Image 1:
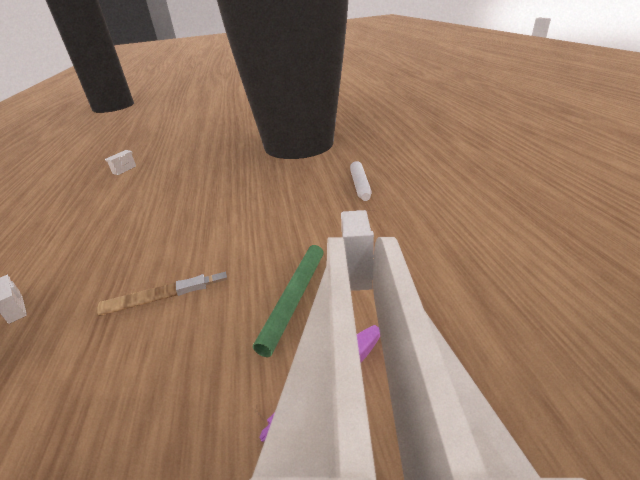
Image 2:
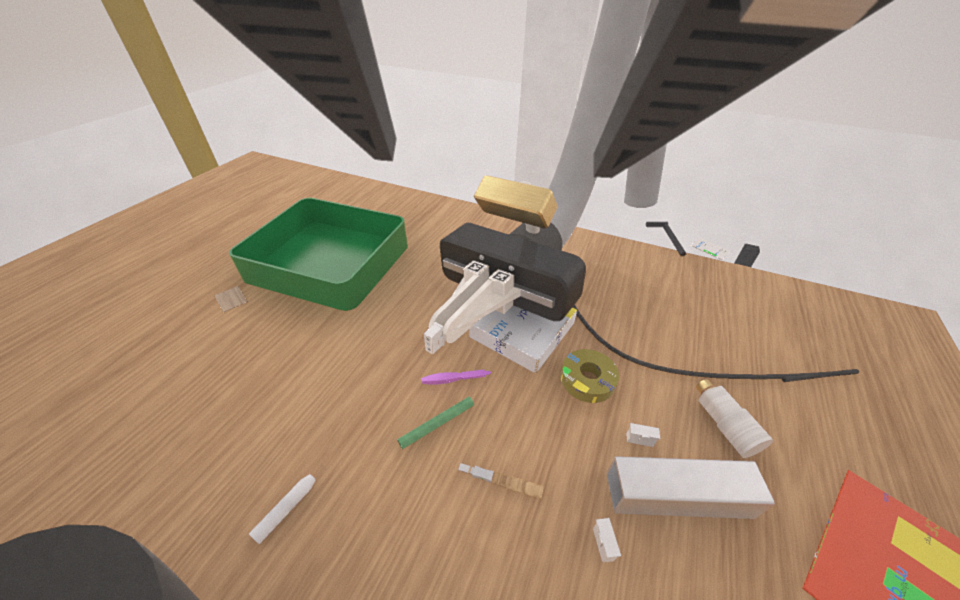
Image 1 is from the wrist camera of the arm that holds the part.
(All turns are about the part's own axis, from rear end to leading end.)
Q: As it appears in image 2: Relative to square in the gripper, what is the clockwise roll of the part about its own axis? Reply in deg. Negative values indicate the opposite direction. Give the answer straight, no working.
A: 4

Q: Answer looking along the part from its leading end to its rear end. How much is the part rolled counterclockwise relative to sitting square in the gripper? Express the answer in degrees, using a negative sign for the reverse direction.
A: -4

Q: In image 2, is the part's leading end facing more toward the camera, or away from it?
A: toward

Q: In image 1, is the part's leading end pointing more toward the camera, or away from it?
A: away
